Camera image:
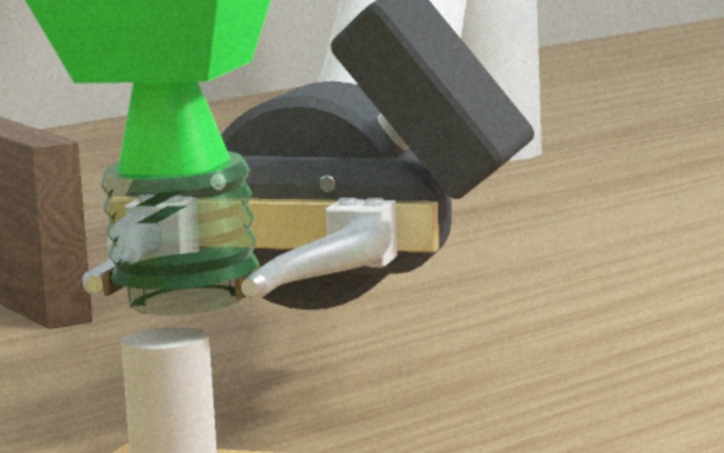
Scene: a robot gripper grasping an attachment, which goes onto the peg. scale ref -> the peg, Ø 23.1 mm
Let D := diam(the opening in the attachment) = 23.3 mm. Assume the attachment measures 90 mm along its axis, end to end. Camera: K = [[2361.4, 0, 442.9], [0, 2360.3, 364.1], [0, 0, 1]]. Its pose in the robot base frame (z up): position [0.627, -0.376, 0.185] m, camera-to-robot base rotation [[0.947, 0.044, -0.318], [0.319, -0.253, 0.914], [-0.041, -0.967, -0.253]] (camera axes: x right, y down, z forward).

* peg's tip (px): (164, 337)
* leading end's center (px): (188, 299)
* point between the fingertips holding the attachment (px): (171, 285)
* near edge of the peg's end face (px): (165, 348)
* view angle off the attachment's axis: 76 degrees
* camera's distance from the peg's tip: 62.8 cm
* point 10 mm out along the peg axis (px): (162, 300)
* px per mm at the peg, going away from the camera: 0.9
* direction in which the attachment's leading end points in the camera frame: [0.07, 0.96, 0.29]
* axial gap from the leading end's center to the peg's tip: 8.2 mm
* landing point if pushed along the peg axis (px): (190, 329)
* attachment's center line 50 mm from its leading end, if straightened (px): (175, 113)

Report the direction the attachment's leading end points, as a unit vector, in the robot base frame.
[0.02, 0.04, -1.00]

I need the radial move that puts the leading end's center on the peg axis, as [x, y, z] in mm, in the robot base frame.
[-2.9, -9.8, 0.0]

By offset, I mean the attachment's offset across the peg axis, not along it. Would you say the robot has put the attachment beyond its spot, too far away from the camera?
Yes

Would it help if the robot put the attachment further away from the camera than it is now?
No

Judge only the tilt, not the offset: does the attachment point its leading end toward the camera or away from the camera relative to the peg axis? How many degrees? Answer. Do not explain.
away, 2 degrees

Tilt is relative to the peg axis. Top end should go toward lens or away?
away

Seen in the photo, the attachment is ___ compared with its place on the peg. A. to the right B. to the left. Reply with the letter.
A

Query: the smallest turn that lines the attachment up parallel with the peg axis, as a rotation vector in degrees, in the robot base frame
[-2, 1, 0]

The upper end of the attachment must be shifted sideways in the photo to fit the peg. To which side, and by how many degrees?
Right, 2°

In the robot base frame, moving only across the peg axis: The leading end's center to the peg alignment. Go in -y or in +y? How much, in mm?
-y, 9.8 mm
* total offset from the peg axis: 10.2 mm
